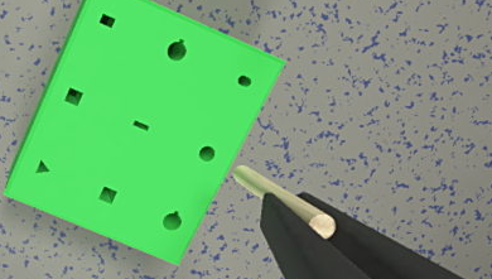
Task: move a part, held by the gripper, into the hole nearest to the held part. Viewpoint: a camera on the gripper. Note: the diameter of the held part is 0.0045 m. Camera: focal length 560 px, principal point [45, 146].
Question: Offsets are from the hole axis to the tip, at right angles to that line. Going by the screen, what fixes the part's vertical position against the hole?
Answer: Bring it lower
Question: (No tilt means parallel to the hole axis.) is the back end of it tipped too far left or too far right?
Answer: left
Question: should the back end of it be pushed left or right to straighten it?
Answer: right
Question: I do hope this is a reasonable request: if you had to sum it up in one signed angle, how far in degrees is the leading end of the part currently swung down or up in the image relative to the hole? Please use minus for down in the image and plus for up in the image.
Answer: -6°
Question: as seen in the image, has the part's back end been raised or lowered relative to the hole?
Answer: it's been raised.
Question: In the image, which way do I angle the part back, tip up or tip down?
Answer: Tip up
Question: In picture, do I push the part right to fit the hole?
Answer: No
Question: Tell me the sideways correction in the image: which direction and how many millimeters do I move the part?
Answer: Left, 3 mm
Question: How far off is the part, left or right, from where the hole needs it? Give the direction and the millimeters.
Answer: 3 mm right
